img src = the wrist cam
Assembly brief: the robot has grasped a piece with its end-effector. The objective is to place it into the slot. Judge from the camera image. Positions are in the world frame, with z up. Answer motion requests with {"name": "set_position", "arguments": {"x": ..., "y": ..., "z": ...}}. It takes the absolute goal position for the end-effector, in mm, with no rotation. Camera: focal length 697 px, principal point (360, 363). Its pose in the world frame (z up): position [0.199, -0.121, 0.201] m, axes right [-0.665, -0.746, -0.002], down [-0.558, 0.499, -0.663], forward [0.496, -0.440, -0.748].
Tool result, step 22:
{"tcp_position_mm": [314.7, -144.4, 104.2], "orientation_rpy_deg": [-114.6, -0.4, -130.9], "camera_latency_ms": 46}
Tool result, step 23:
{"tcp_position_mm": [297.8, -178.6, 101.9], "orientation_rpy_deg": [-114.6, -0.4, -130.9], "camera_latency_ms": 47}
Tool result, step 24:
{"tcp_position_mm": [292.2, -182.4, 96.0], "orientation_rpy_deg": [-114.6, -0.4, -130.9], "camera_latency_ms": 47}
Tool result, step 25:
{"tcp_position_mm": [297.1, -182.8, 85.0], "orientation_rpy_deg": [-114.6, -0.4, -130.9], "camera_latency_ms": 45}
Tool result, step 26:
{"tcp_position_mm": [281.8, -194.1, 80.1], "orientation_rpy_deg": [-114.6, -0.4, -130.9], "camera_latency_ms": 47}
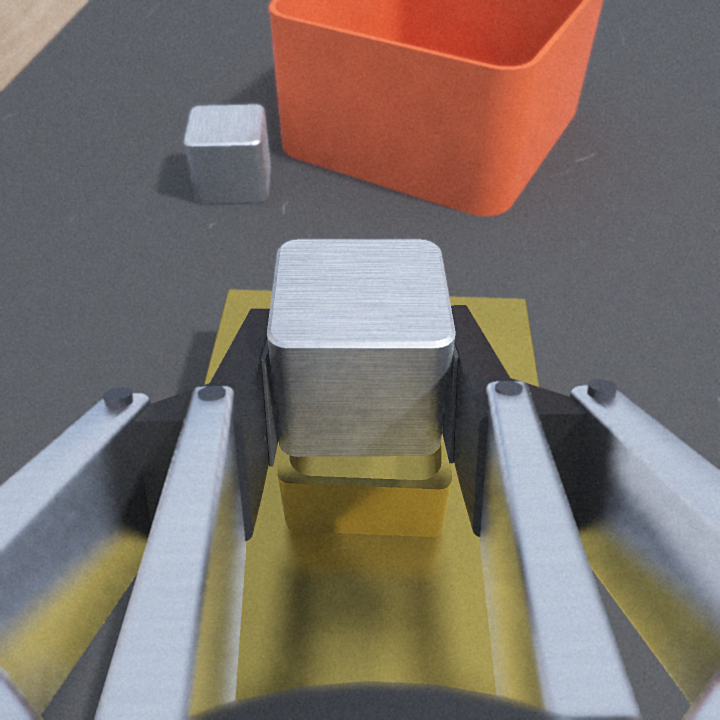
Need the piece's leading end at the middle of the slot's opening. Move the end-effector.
{"name": "set_position", "arguments": {"x": 288.7, "y": -203.2, "z": 59.1}}
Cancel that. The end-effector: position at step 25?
[297.1, -182.8, 85.0]
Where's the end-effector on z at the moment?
80.1 mm
